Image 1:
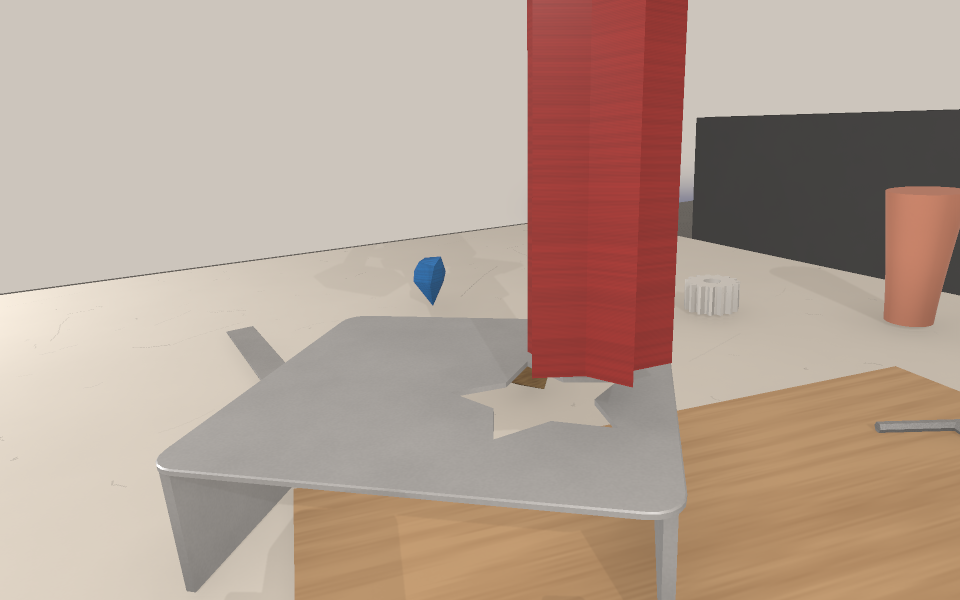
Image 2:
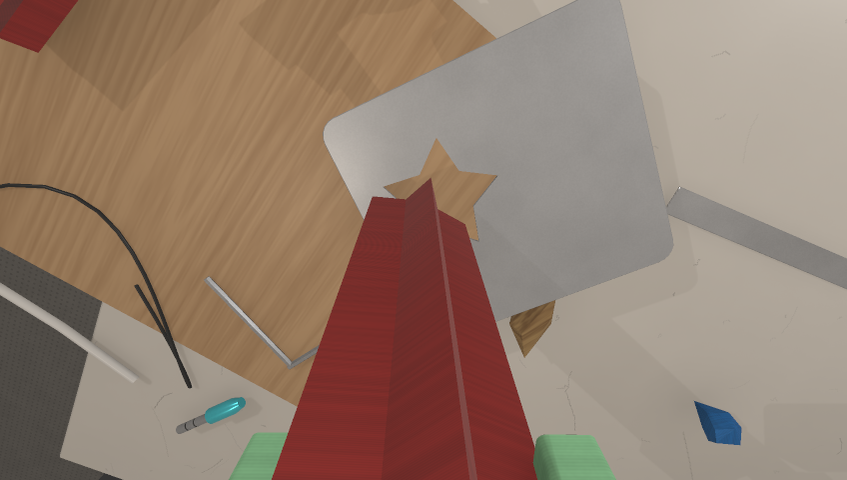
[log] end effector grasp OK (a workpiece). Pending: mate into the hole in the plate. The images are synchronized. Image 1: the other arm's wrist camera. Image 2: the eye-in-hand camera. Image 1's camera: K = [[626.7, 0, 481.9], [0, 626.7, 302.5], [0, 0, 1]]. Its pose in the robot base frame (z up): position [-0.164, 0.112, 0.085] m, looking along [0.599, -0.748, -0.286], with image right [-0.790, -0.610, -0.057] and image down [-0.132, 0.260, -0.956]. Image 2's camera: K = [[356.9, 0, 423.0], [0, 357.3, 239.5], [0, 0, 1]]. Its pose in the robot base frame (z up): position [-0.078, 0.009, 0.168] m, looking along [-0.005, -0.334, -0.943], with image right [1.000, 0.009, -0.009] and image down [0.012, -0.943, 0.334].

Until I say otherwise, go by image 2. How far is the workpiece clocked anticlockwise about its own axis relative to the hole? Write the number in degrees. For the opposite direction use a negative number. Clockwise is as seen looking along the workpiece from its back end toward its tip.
-24
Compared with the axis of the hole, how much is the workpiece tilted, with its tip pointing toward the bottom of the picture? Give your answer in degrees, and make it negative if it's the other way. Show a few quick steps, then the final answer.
Tip at [415, 224]
50 mm back along its center line: [414, 284]
If it were straight, that would be at [410, 270]
The difference has a component of 14.6 px toward the bottom of the picture
At about 2.84 px/mm, that's 14.6 / 2.84 = 5.1 mm
Its back end leans asin(5.1 / 50) = 6° that way, so its tip points toward the top of the picture
Final answer: -6
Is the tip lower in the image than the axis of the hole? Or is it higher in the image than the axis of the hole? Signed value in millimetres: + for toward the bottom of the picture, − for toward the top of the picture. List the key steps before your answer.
Tip at [415, 224], hole at [441, 199]
Gap along the axis ≈ 9.7 mm
Pushed straight in, it lands at [415, 218]
Its miss has a component of 18.9 px toward the bottom of the picture
Scale that way ≈ 2.07 px/mm
Offset = 18.9 / 2.07 = 9.1 mm
Final answer: +9.1
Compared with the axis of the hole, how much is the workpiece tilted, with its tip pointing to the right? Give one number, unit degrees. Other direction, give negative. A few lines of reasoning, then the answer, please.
Tip at [415, 224]
50 mm back along its center line: [414, 284]
If it were straight, that would be at [410, 270]
The difference has a component of 3.9 px to the right
At about 3.12 px/mm, that's 3.9 / 3.12 = 1.2 mm
Its back end leans asin(1.2 / 50) = 1° that way, so its tip points to the left
Final answer: -1
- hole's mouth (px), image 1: [541, 396]
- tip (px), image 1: [592, 363]
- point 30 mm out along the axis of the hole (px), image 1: [538, 299]
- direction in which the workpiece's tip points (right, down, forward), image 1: [0.01, 0.98, 0.19]
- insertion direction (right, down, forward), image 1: [0.06, 0.96, 0.29]
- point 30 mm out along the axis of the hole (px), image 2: [444, 217]
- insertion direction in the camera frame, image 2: [0.01, -0.33, 0.94]
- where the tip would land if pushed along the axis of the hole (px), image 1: [593, 394]
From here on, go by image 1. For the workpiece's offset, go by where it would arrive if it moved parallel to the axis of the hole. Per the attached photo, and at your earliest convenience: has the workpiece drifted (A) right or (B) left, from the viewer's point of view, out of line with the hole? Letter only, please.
A
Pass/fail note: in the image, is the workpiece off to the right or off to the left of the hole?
Off to the right
